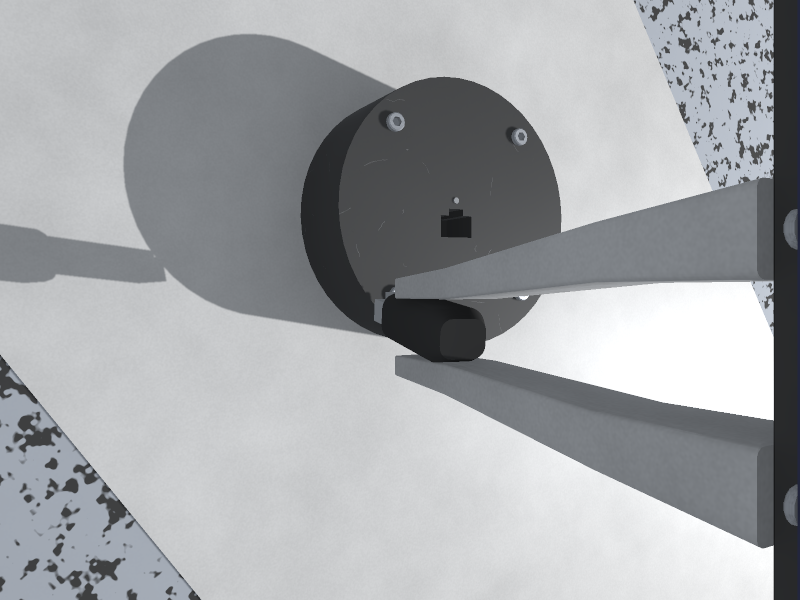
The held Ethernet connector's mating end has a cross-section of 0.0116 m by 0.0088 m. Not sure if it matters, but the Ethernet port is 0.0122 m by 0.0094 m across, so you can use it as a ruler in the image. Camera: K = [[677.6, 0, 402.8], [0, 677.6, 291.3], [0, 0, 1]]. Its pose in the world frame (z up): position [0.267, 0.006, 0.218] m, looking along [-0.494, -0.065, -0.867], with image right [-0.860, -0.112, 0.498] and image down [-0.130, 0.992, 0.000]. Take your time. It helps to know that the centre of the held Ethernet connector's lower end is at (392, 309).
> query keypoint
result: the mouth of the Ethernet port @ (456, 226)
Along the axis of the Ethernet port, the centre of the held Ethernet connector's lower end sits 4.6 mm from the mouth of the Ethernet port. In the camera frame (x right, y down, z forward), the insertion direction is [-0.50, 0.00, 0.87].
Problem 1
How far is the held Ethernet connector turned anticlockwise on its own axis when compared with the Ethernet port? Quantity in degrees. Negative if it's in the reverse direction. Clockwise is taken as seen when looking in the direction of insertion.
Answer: -1

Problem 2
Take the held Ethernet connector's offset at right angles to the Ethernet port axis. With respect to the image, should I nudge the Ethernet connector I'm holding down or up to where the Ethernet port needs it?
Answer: up

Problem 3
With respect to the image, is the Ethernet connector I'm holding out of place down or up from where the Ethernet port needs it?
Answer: down

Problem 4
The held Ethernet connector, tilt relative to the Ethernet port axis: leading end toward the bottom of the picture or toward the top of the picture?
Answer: up

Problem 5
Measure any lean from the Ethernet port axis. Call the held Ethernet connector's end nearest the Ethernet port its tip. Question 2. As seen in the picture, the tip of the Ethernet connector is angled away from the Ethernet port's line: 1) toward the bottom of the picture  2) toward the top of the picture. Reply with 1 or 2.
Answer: 2

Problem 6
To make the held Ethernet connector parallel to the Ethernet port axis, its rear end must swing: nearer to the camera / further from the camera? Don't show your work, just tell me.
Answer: further

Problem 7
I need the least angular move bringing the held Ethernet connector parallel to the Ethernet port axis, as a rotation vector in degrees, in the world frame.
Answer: [7, -10, 0]

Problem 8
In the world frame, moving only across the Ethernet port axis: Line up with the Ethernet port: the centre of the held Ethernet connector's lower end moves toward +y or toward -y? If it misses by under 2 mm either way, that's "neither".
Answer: -y

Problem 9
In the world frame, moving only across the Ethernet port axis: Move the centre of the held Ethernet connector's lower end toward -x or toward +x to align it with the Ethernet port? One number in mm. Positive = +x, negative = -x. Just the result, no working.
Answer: -23.1

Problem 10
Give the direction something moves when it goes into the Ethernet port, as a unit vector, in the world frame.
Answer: [0.00, 0.00, -1.00]

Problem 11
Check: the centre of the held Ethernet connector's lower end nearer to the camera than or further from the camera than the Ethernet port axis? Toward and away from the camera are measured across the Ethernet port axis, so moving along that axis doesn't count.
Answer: nearer
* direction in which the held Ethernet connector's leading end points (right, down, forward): [-0.32, -0.10, 0.94]
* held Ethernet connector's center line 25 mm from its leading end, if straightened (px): (436, 311)
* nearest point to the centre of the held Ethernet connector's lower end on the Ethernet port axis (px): (464, 225)
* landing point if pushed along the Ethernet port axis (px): (385, 309)
